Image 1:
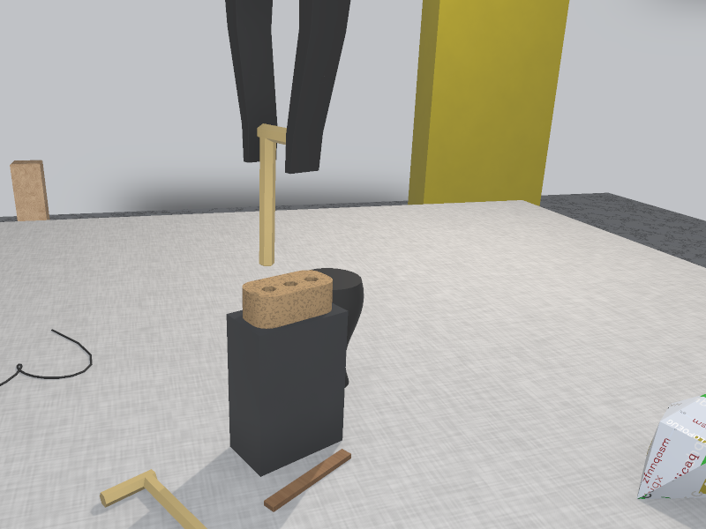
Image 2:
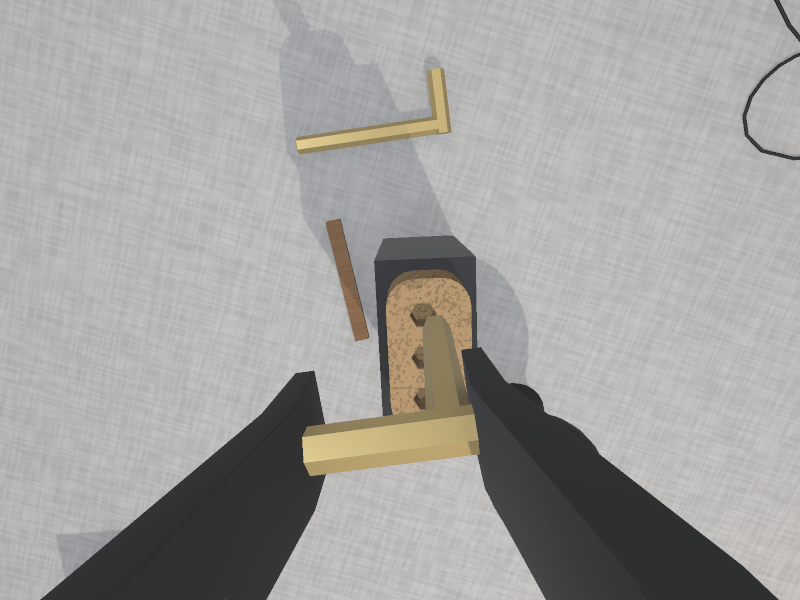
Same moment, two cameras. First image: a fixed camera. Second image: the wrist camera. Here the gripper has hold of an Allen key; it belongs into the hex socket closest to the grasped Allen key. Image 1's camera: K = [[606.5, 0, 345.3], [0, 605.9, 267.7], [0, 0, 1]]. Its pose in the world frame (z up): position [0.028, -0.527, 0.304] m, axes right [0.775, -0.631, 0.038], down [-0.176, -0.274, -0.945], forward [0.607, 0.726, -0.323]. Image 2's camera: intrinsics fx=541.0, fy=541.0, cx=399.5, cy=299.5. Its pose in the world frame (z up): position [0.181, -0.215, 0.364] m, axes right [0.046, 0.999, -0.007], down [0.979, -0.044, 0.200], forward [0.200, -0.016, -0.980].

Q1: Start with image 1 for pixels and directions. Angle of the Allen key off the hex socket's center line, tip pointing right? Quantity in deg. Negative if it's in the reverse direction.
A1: -1

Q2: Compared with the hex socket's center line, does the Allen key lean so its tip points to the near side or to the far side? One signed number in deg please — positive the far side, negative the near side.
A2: 1

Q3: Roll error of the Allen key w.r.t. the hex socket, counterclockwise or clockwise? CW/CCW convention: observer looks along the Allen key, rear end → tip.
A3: Counterclockwise

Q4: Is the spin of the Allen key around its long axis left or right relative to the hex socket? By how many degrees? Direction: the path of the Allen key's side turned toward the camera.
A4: 6 degrees right

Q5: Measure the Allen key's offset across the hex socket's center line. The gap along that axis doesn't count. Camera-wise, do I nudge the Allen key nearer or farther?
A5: nearer

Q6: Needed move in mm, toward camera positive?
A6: 4 mm

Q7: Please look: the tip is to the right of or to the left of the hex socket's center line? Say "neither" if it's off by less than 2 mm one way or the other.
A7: neither

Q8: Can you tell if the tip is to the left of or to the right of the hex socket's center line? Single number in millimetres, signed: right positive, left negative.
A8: -1
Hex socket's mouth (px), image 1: (268, 288)
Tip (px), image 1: (266, 264)
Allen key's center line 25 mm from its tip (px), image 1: (267, 227)
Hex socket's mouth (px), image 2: (423, 315)
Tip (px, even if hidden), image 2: (436, 327)
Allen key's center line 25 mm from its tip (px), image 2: (438, 347)
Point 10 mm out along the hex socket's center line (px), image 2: (424, 321)
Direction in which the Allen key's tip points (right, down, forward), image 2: [0.03, -0.20, 0.98]
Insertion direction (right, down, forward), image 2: [0.01, -0.20, 0.98]
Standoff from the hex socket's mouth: 16 mm
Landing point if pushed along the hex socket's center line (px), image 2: (433, 317)
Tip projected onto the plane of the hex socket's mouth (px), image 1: (266, 286)

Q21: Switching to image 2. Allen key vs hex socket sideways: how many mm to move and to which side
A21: 4 mm, left
